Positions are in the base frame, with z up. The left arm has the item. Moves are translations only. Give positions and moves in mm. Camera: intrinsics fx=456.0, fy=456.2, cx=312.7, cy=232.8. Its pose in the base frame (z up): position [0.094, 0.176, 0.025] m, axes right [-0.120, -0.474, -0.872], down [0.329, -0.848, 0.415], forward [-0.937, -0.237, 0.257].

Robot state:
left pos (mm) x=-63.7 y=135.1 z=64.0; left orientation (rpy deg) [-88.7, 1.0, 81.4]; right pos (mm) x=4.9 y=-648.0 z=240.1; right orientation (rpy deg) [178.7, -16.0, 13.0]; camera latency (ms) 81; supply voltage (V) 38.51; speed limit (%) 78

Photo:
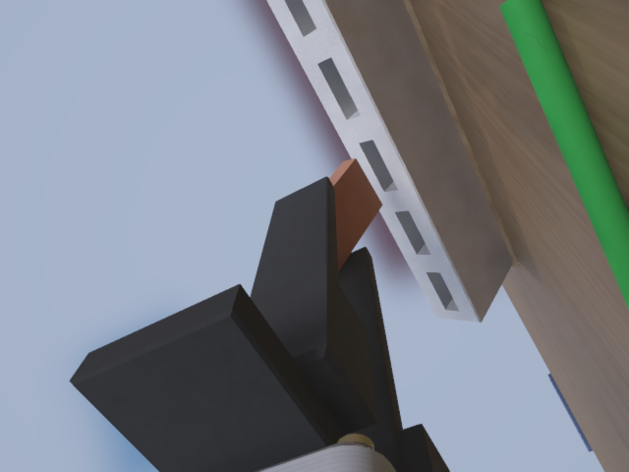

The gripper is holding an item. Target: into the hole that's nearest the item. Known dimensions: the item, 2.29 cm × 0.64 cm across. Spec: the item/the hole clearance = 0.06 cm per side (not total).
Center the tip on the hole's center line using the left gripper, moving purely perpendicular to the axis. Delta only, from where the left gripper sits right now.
x=0.0 y=0.0 z=0.0
